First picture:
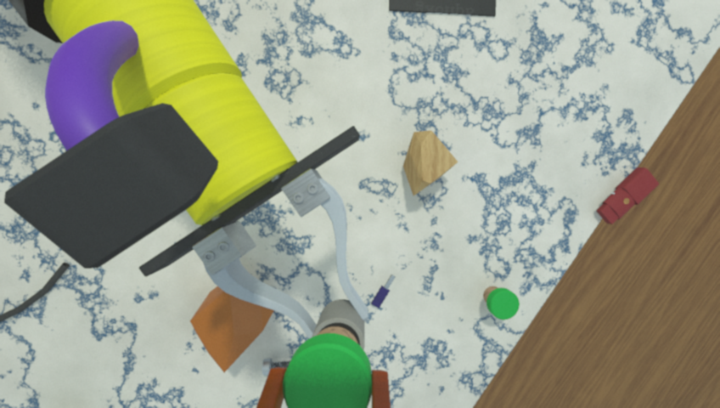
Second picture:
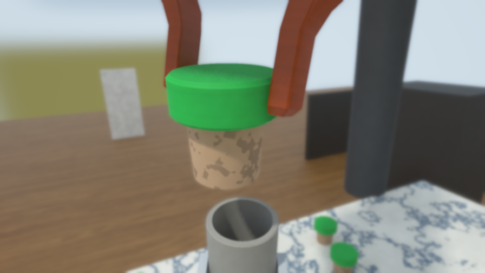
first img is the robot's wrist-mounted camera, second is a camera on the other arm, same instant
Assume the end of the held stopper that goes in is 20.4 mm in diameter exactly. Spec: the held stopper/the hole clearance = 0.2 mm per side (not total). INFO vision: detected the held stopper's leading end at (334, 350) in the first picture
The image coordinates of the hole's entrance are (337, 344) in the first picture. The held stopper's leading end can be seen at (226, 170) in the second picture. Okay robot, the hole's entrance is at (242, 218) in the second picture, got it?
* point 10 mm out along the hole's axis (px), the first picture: (335, 354)
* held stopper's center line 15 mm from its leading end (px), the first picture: (331, 368)
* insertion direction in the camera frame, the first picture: [0.00, -0.02, 1.00]
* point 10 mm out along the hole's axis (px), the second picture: (242, 194)
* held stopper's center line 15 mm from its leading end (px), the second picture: (225, 121)
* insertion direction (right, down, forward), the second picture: [0.00, 0.92, 0.40]
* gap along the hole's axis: 22.2 mm
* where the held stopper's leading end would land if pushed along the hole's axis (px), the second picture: (228, 230)
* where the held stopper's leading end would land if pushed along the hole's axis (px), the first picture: (339, 329)

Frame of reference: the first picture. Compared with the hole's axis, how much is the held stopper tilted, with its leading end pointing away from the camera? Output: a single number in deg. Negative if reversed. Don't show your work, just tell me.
0.0

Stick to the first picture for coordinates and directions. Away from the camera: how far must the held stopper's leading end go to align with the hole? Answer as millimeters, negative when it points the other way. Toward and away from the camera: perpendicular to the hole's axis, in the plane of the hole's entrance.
7.2

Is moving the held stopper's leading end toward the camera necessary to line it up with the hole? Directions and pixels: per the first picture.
no
